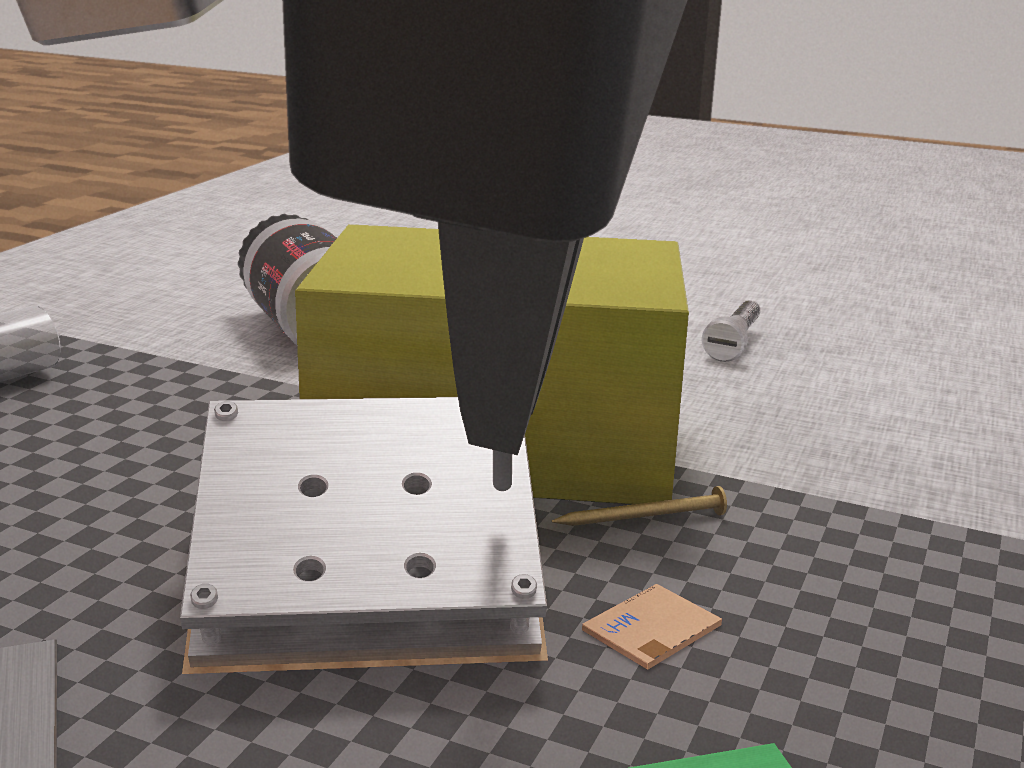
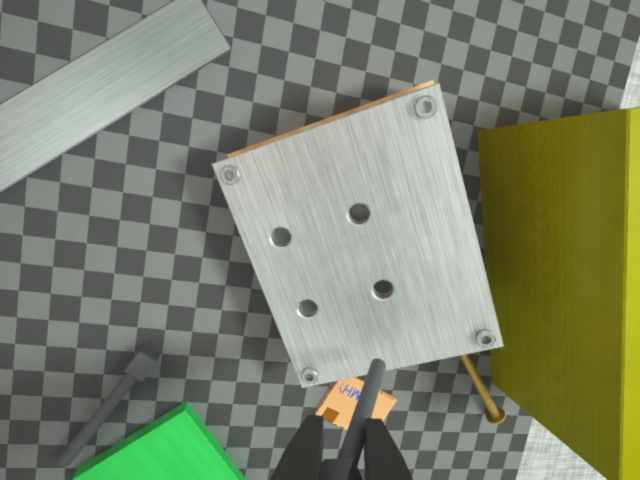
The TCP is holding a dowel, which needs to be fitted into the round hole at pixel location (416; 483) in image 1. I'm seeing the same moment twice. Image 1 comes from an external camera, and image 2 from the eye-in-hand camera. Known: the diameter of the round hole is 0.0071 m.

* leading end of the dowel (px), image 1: (502, 483)
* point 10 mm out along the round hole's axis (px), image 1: (417, 459)
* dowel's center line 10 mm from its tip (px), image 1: (502, 463)
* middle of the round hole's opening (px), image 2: (383, 290)
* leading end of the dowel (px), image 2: (378, 365)
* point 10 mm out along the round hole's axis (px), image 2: (383, 303)
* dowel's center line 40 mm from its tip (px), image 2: (350, 453)
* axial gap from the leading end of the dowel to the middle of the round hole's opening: 9 mm
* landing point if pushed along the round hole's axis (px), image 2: (378, 350)
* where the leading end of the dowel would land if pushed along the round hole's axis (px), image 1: (500, 504)

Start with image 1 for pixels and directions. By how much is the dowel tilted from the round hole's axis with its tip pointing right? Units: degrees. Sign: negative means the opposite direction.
+3

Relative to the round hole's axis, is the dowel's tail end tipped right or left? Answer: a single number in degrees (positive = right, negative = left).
-3

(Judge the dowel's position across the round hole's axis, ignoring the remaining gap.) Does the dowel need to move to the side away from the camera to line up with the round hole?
Yes

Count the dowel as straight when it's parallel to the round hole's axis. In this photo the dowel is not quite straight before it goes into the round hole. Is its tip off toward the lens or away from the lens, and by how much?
Away from the lens, 10°

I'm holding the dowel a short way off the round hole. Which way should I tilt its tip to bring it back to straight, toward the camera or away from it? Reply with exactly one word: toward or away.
toward

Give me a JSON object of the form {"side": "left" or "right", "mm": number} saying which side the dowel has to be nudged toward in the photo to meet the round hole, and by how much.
{"side": "left", "mm": 23}

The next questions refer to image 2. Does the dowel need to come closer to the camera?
Yes.

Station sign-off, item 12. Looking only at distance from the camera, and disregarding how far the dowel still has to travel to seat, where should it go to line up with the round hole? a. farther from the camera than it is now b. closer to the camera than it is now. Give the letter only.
b
